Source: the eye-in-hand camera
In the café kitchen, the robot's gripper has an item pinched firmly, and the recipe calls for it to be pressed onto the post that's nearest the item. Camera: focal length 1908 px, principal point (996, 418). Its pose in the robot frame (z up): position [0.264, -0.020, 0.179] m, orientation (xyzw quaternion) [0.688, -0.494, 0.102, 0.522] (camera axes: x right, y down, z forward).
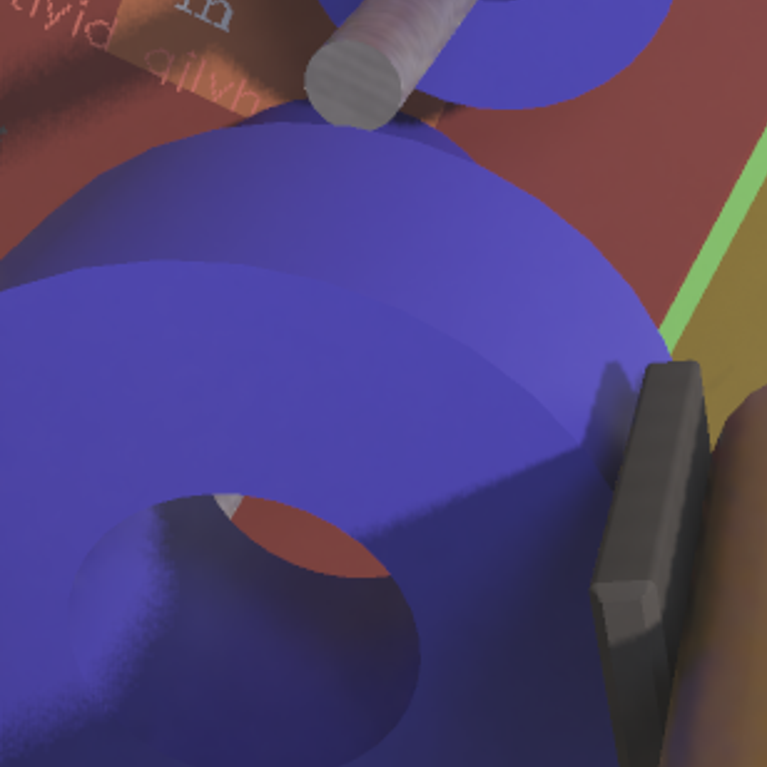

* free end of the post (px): (353, 86)
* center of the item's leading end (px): (345, 455)
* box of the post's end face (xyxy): [305, 40, 401, 131]
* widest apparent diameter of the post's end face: 101 px
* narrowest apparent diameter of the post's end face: 86 px
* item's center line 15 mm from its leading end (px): (258, 619)
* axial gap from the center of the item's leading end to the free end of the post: 40 mm
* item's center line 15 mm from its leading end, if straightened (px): (258, 619)
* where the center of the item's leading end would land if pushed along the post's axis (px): (490, 180)
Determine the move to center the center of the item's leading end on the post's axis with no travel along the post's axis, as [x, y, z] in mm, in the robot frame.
[1.9, 7.4, -7.5]
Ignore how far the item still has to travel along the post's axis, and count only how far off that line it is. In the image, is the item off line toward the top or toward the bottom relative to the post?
Toward the bottom
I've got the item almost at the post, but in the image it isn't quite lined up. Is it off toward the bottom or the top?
bottom
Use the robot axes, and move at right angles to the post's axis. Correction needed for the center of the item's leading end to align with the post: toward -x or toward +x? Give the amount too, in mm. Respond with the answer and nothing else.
+x, 2 mm
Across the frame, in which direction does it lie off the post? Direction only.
right
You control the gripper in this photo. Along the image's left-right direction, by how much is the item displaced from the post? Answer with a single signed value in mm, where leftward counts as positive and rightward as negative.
-8 mm
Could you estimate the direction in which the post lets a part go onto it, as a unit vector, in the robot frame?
[0.00, -0.71, -0.70]
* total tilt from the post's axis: 0°
